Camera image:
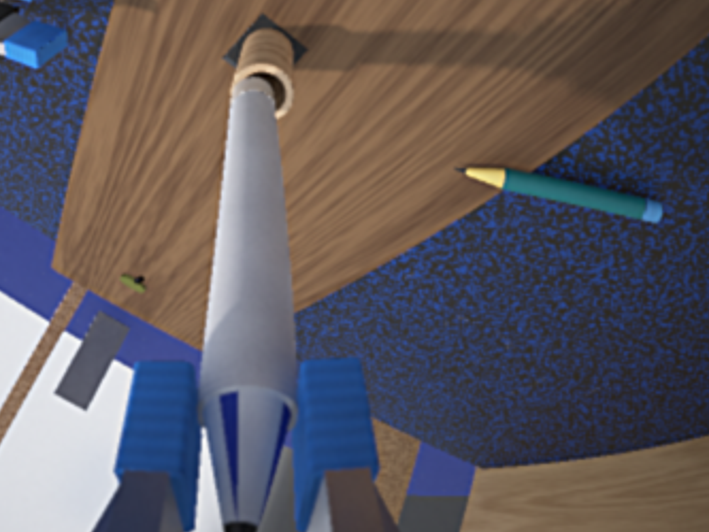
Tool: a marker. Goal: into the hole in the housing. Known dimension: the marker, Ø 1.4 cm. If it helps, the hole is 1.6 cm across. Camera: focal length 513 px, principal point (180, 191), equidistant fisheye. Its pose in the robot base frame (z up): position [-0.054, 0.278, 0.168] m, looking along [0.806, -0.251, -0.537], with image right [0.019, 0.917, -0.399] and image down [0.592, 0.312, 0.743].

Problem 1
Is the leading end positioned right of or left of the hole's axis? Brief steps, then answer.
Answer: Leading end at (252, 95), hole at (262, 93)
Gap along the axis ≈ 0.5 mm
Pushed straight in, it lands at (252, 95)
Its miss has a component of 9.2 px left
Scale that way ≈ 2.99 px/mm
Offset = 9.2 / 2.99 = 3.1 mm
Answer: Left
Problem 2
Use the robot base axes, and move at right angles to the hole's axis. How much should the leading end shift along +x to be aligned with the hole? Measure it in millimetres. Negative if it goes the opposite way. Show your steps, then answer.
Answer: Move right ≈ 3.1 mm, along [0.02, 0.98, -0.21]
Move farther from the camera ≈ -1.1 mm, along [0.93, 0.06, 0.35]
x: 3.1 × 0.02 + -1.1 × 0.93 = -1.0 mm
Answer: -1.0
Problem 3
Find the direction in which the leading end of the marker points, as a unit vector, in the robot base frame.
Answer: [0.39, -0.26, -0.89]
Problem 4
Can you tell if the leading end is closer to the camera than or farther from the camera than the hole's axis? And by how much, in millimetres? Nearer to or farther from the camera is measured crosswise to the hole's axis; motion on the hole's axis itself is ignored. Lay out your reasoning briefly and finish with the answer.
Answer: Leading end at (252, 95), hole at (262, 93)
Gap along the axis ≈ 0.5 mm
Pushed straight in, it lands at (252, 95)
Its miss has a component of 2.9 px farther from the camera
Scale that way ≈ 2.76 px/mm
Offset = 2.9 / 2.76 = 1.1 mm
Answer: Farther, 1.1 mm
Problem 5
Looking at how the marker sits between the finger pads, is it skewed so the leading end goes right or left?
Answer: Right
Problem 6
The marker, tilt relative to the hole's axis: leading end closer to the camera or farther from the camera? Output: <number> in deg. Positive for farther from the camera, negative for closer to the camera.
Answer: 2
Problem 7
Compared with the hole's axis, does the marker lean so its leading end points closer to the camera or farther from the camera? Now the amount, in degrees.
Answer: Farther, 2°
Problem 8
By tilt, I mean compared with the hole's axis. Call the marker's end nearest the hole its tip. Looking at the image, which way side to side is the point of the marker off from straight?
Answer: Left
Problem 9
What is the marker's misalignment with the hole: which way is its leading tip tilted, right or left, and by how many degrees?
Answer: Left, 4 degrees
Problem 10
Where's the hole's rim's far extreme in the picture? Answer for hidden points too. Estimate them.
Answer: (259, 115)
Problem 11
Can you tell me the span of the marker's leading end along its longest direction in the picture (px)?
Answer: 36 px
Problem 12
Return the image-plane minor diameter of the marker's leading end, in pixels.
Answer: 33 px
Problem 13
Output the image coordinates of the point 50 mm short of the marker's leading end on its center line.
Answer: (253, 165)
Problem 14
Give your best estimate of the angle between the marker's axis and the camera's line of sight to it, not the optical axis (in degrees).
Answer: 20°
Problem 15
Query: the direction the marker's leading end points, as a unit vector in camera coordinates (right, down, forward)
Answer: [0.12, -0.51, 0.85]
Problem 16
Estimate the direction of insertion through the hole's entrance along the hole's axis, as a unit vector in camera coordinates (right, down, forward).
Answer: [0.19, -0.53, 0.83]
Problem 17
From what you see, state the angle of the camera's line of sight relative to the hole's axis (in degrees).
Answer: 21°
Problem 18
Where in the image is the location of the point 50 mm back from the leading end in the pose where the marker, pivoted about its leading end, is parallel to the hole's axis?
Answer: (239, 169)
